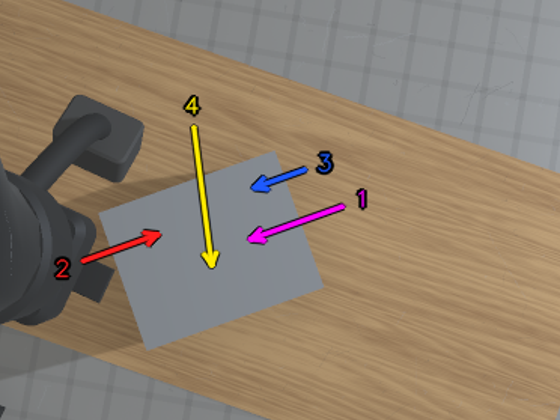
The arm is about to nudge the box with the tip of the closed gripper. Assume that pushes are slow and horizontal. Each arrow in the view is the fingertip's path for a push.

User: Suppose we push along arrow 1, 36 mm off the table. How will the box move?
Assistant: It slides along with almost no turn.

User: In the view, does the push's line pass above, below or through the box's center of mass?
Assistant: Through it
